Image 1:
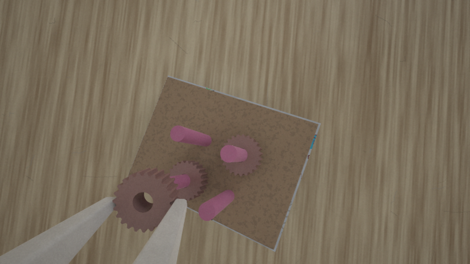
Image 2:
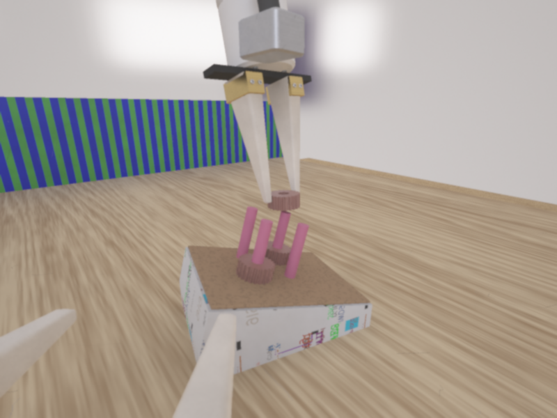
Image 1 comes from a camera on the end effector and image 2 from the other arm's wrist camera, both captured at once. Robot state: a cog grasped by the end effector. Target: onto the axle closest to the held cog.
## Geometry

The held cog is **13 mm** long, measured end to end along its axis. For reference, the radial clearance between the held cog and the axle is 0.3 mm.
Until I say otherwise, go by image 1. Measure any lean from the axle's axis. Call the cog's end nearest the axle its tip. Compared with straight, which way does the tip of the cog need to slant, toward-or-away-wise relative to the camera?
Toward the camera
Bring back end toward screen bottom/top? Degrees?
Toward screen top, 11°
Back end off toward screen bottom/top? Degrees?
Toward screen bottom, 11°
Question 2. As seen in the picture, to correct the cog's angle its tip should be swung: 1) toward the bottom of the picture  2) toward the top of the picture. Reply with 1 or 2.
1
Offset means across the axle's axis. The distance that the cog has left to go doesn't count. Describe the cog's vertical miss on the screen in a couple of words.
Too far down
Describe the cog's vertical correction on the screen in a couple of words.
Move it up
